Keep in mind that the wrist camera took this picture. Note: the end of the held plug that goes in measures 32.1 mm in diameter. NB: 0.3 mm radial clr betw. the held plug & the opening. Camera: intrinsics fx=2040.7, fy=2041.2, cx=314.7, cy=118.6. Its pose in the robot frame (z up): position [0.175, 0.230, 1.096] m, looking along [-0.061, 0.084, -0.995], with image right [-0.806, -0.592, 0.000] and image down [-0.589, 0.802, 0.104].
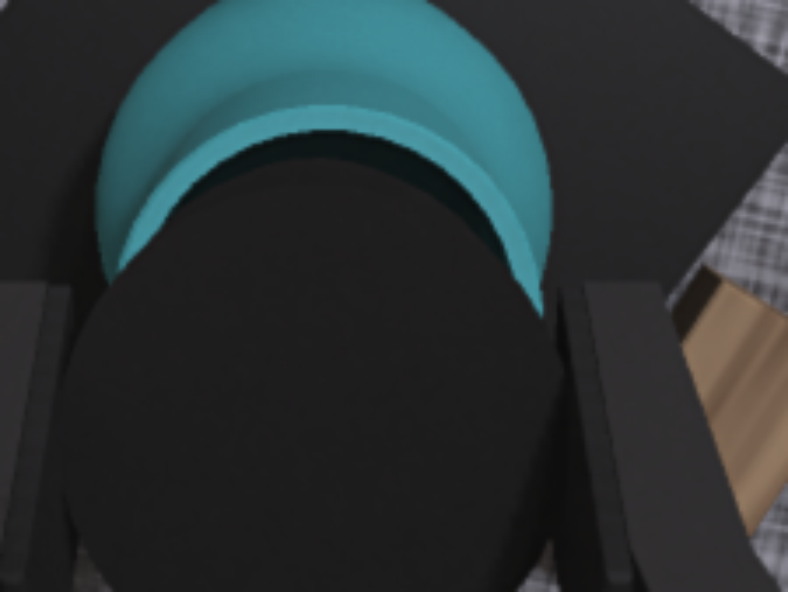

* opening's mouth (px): (327, 320)
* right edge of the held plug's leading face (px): (481, 323)
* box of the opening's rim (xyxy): [135, 129, 518, 506]
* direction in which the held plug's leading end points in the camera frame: [0.00, -0.10, 0.99]
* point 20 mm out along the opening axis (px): (328, 373)

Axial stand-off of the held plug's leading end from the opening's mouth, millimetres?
Hard to tell when looking along the axis: about 0 to 12 mm. A side view would help.
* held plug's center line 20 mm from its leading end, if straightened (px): (315, 377)
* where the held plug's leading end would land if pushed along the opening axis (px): (315, 319)

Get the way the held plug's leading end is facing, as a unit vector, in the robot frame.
[0.00, 0.00, -1.00]

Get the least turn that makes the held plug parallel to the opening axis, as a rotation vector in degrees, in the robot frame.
[0, 0, 0]

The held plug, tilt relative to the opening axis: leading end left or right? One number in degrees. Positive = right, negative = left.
0
